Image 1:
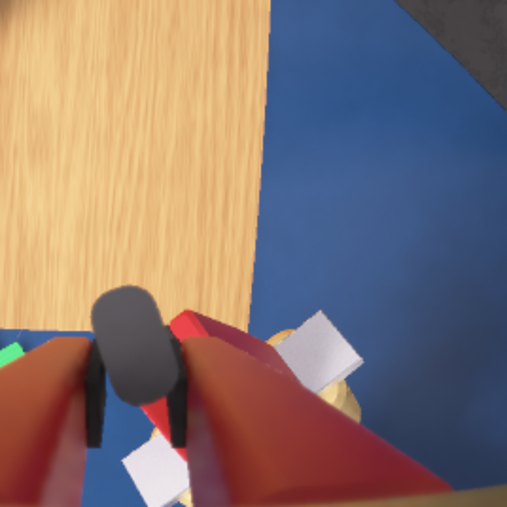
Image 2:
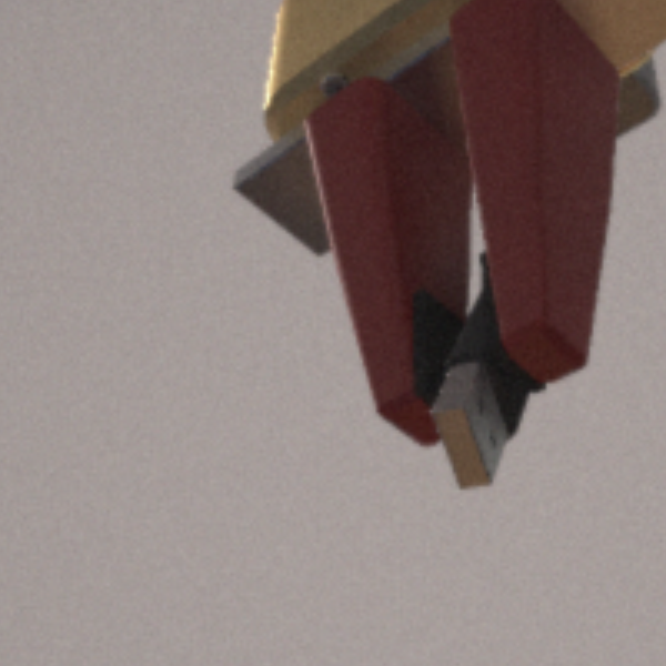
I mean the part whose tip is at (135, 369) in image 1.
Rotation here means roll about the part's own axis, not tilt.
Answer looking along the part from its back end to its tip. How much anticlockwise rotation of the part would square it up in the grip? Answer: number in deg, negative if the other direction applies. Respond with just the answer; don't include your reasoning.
-18
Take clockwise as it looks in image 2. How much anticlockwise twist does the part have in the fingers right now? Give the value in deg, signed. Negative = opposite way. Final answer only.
-18
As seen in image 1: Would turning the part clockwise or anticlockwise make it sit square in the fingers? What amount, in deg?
clockwise, 18 deg
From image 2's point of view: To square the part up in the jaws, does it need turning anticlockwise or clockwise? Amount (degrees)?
anticlockwise, 18 deg
